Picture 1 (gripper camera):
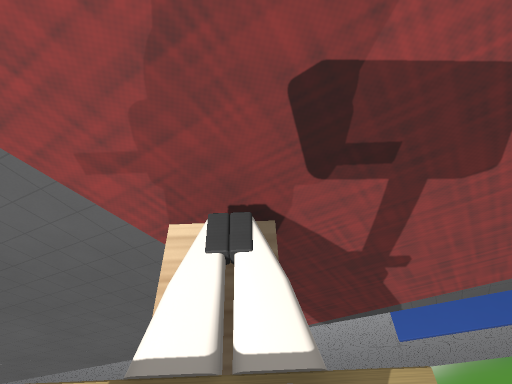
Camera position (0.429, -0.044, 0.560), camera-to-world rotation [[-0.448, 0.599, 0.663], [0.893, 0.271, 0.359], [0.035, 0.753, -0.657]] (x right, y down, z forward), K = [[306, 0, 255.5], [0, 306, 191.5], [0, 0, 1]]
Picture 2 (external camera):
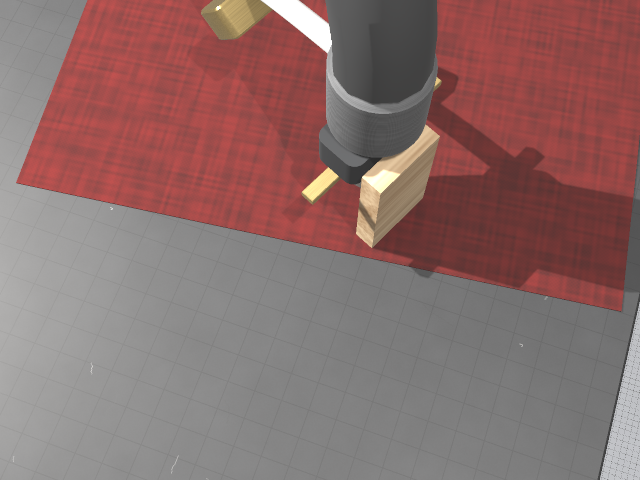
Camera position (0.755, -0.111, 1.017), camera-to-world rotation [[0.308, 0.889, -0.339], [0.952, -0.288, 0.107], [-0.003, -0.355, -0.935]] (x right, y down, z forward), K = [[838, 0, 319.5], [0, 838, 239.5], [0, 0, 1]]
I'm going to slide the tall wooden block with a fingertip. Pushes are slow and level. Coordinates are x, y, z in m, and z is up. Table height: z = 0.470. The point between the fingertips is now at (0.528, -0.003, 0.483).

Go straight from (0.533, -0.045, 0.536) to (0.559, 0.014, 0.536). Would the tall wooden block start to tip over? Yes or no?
Yes
